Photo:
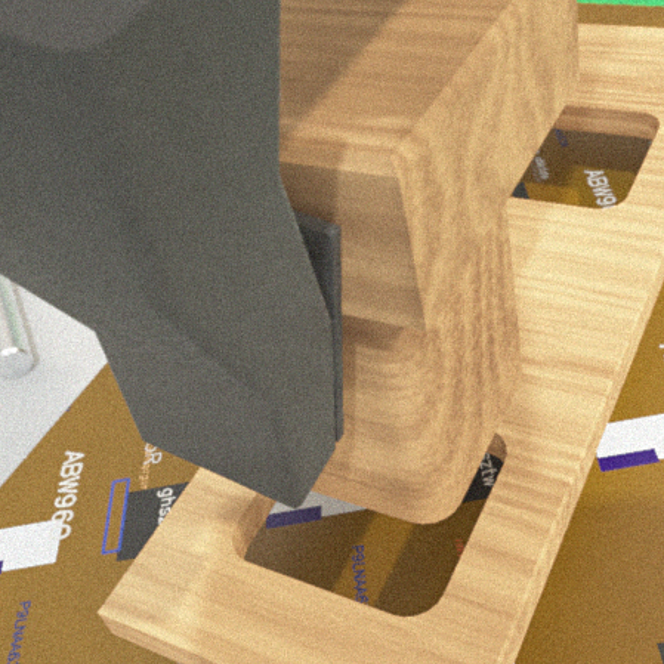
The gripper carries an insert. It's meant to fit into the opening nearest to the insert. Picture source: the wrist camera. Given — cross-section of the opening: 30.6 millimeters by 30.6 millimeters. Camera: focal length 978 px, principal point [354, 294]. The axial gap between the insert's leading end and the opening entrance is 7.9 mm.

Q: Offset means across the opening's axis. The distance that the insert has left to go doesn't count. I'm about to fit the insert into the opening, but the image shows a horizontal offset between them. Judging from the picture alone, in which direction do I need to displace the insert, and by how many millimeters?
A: Left, 5.0 mm.
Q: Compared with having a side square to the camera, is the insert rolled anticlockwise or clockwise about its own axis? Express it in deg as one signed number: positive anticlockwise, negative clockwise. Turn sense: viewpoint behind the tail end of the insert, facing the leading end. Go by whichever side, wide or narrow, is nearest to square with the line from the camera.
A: -36
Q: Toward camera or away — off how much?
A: 5.7 mm away from the camera.
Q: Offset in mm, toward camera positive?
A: -5.7 mm
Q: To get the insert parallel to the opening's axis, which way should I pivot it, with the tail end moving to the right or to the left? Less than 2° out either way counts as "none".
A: none
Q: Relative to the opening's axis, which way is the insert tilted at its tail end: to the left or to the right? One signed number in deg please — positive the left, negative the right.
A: -1
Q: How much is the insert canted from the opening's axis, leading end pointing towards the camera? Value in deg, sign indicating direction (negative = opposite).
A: +1
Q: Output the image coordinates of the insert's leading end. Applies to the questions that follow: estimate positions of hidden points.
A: [387, 414]
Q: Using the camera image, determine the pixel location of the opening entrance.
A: [370, 492]
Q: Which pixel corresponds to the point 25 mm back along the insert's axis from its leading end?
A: [353, 272]
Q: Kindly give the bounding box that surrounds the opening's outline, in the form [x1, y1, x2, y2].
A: [218, 386, 517, 627]
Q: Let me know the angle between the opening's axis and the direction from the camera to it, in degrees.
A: 38
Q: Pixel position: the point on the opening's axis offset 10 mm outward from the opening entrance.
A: [356, 445]
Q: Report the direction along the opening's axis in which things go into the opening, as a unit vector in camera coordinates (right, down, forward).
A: [0.19, 0.73, 0.65]
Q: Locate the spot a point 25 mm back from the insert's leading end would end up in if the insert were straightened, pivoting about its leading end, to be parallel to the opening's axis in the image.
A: [351, 275]
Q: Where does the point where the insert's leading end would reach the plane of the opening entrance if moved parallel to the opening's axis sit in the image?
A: [396, 451]
